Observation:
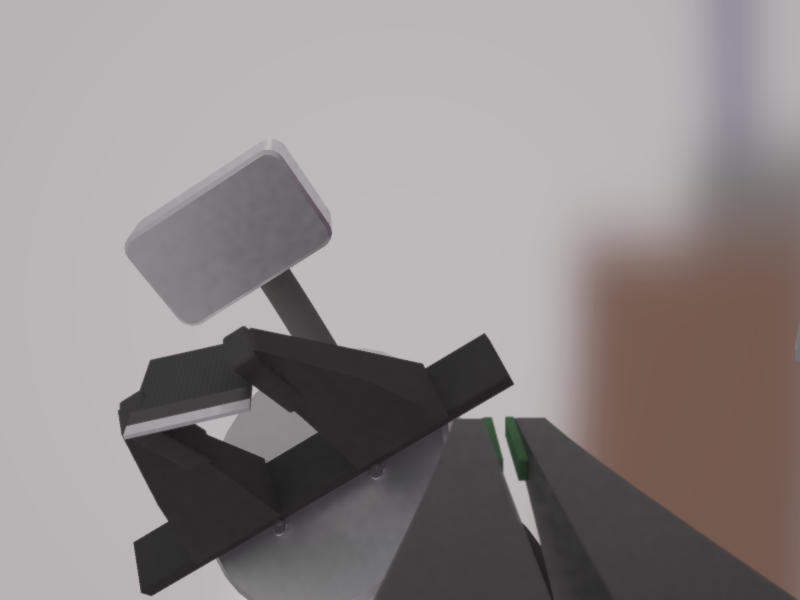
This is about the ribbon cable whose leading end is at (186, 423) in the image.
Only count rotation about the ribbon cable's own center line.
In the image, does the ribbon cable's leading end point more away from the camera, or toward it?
Toward
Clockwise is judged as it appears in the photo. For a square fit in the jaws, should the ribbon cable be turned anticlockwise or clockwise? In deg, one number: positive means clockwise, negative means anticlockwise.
-21
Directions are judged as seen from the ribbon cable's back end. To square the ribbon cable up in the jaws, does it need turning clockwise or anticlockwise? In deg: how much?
Clockwise, 21°
